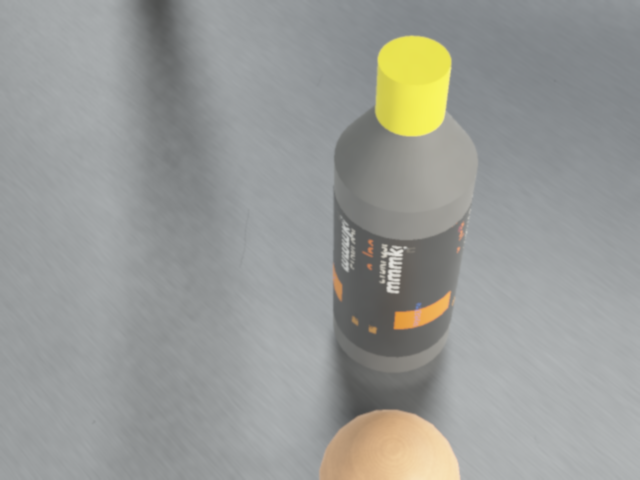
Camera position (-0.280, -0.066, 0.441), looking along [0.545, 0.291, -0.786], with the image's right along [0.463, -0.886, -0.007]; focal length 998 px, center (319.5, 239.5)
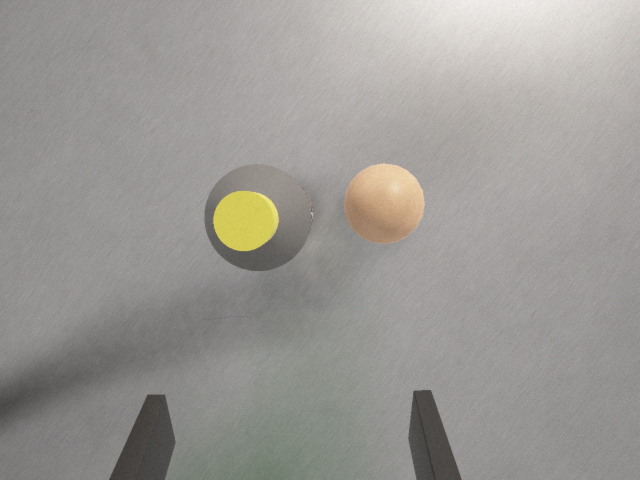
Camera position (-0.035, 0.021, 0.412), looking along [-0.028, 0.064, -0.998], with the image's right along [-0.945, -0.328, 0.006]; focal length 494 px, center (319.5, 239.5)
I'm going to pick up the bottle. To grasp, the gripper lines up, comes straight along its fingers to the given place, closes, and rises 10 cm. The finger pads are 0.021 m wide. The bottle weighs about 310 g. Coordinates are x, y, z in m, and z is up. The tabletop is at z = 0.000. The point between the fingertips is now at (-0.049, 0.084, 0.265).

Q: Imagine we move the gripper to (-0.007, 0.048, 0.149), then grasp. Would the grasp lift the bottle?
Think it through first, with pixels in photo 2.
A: Open fingertips: (180, 237) and (318, 235)
Their height above the table: 0.149 m
Way in: clear.
The fingers overlap it by 0.032 m from their tips.
Width at the pads: 0.028 m
Once gripped, the pads press on it about 20° from head-on.
Weight: about 310 g
Center of mass: (267, 216)
The pads can hold that.
Answer: Yes.

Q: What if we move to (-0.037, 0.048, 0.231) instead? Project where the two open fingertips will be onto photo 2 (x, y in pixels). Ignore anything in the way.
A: (197, 279) and (396, 276)

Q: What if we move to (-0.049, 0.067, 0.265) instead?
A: (188, 367) and (429, 363)

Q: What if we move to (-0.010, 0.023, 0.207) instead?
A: (169, 191) and (346, 188)

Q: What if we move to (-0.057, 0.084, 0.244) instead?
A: (212, 400) and (422, 397)
